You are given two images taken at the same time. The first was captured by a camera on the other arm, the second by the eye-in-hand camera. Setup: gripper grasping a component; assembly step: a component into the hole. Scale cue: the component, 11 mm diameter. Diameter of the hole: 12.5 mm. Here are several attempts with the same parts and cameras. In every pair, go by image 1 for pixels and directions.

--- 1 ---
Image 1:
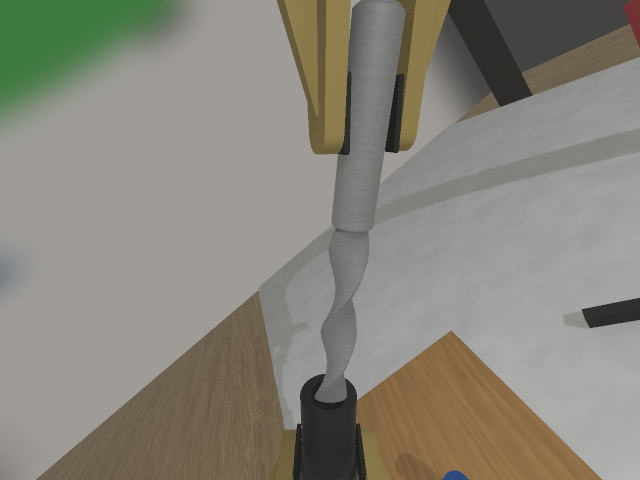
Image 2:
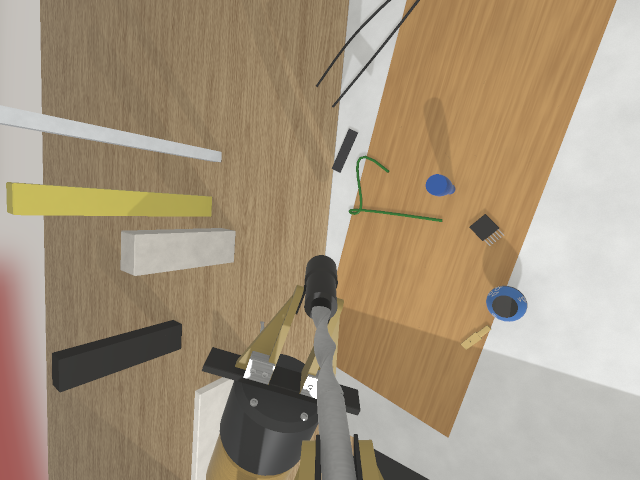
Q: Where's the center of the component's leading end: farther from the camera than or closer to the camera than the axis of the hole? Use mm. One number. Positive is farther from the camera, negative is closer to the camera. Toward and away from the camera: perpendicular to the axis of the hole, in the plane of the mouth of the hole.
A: -1.5

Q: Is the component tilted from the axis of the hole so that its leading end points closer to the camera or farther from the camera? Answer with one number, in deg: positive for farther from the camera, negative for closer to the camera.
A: 2

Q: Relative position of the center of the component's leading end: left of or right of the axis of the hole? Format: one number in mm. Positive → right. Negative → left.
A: 0.8

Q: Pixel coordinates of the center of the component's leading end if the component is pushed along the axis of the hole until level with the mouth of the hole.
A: [330, 397]

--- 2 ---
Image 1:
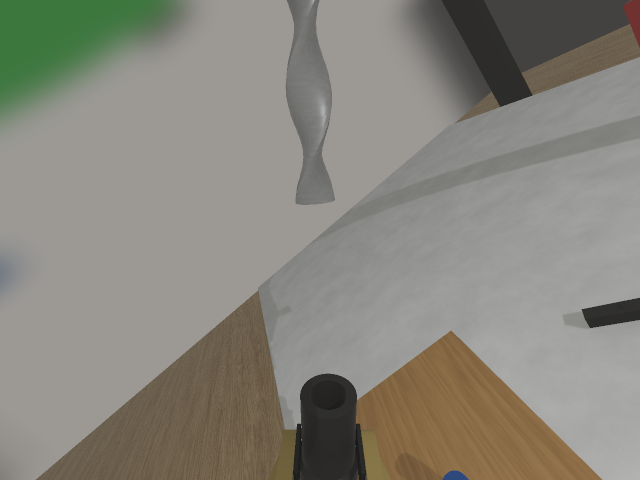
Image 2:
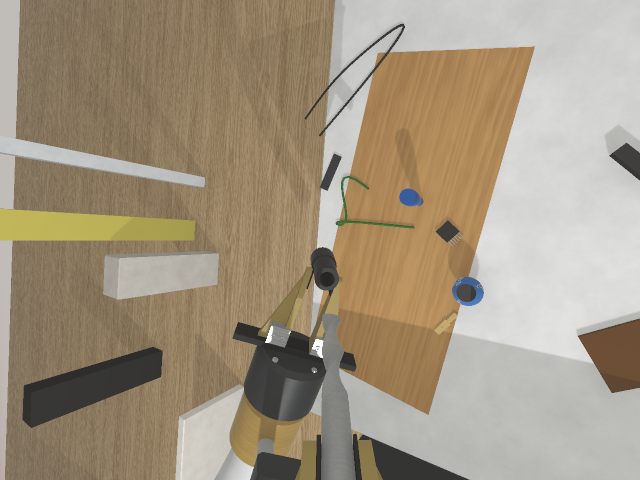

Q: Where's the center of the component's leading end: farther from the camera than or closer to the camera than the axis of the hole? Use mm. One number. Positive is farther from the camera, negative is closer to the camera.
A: 2.2

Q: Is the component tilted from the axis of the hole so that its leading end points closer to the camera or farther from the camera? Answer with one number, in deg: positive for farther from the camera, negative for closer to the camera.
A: 6

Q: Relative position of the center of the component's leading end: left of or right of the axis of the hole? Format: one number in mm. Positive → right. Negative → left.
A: -3.6

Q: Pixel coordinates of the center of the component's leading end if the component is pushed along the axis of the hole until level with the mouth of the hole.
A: [317, 389]

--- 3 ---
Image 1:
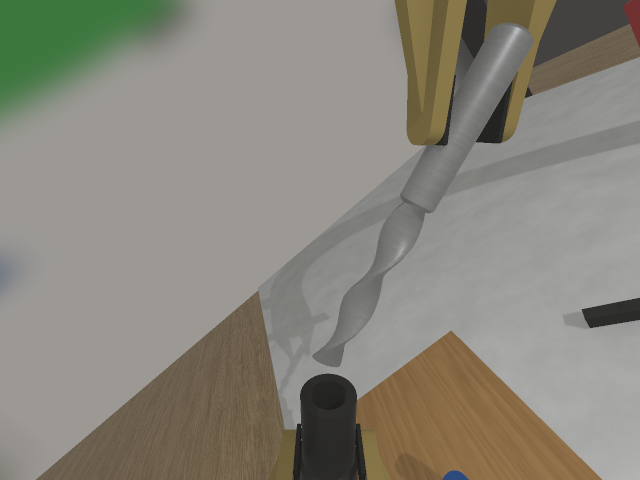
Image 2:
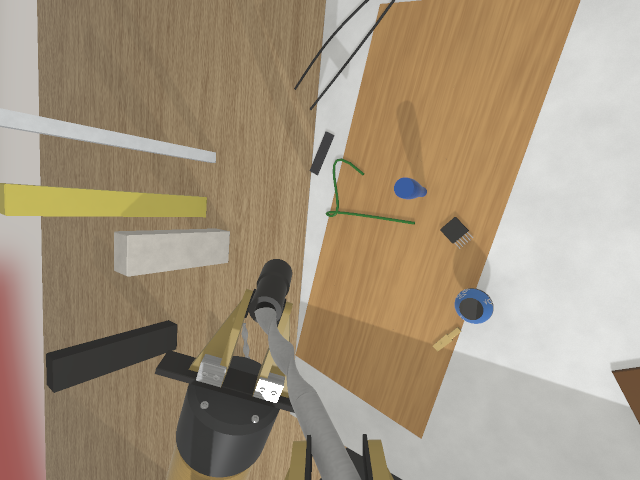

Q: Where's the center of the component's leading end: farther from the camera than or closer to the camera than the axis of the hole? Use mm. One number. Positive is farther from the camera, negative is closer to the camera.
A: 5.7

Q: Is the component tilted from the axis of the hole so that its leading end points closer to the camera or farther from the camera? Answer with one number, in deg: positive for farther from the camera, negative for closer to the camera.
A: -3

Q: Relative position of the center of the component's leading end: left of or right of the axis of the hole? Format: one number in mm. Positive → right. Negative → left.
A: -0.7

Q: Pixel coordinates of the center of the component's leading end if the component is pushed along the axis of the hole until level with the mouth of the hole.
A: [326, 381]

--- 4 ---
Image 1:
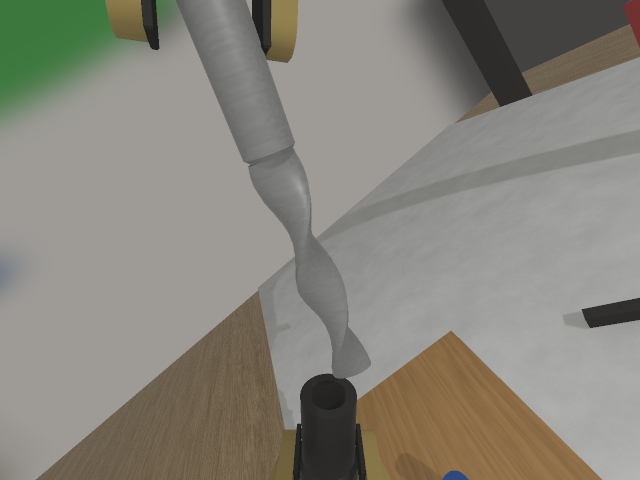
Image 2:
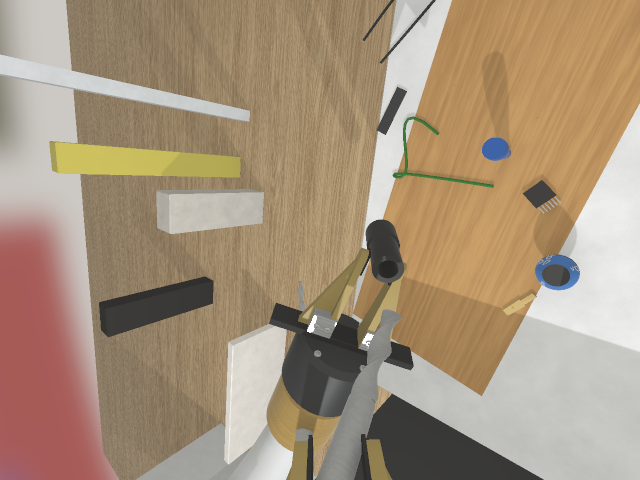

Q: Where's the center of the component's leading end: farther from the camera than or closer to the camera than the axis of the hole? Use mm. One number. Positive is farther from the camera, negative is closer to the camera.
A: -13.3

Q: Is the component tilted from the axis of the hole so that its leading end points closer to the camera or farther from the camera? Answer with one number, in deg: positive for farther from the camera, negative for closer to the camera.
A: 6

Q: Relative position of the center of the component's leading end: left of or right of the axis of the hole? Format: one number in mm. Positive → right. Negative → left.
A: 7.1

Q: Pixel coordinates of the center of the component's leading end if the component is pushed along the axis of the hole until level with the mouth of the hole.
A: [350, 431]

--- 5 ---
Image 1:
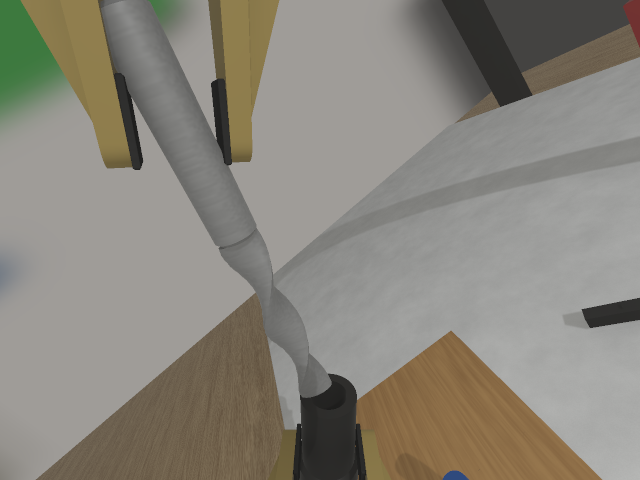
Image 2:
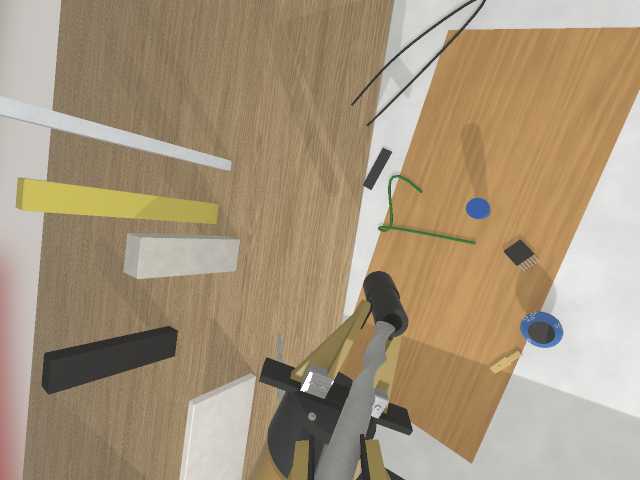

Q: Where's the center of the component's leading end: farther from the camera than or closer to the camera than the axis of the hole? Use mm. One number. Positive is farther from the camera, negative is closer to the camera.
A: -1.3

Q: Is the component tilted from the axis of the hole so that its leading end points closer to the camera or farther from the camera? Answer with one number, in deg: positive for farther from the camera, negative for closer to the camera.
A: 9

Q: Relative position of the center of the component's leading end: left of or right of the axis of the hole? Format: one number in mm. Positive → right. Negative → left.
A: -4.0

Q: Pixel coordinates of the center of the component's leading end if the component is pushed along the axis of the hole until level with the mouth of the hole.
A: [316, 397]
